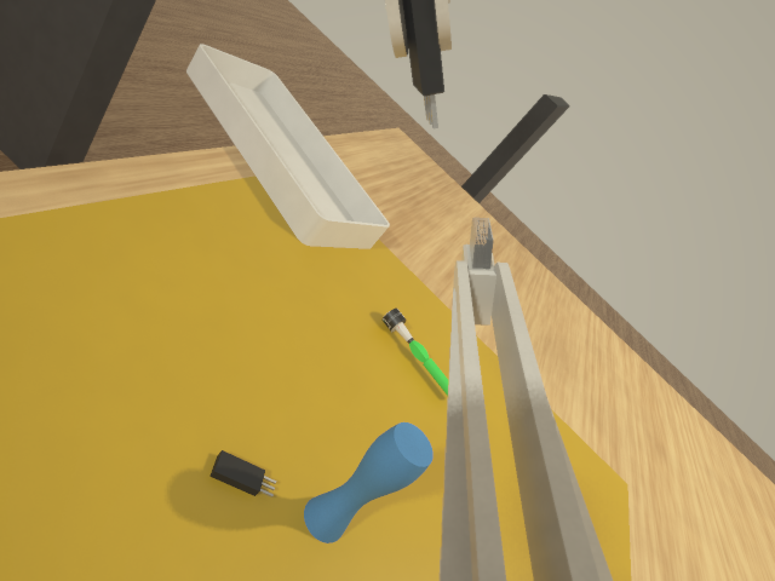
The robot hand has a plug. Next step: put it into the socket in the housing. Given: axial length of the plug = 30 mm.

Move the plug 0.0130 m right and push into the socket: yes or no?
No. Tilt the plug's rear end 9.3 degrees right, pivoting on its tip. Roll it 11.4 degrees clockwise, as seen from its rear end. Then make that move, and slide it straight in.

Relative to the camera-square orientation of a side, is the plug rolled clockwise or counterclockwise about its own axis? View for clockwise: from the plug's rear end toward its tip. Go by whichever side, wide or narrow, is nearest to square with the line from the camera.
counterclockwise

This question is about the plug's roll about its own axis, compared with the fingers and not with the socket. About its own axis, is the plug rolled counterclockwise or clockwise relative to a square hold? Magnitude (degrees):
counterclockwise, 11.4 degrees
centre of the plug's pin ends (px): [432, 123]
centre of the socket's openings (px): [482, 227]
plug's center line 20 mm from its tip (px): [420, 21]
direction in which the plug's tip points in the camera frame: [0.15, 0.84, 0.52]
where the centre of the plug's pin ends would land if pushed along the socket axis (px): [427, 223]
